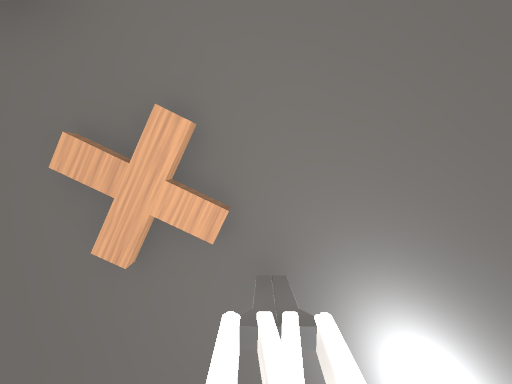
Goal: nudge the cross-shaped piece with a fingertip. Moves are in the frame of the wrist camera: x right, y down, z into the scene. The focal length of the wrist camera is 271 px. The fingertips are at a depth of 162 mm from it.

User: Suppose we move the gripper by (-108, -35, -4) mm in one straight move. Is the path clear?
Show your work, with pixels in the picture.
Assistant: Path of the gripper's tip: (271, 283) to (86, 225)
Height above the table: 7 mm to 7 mm
After 72 mm, a finger hits the cross-shaped piece at (136, 242).
Answer: No
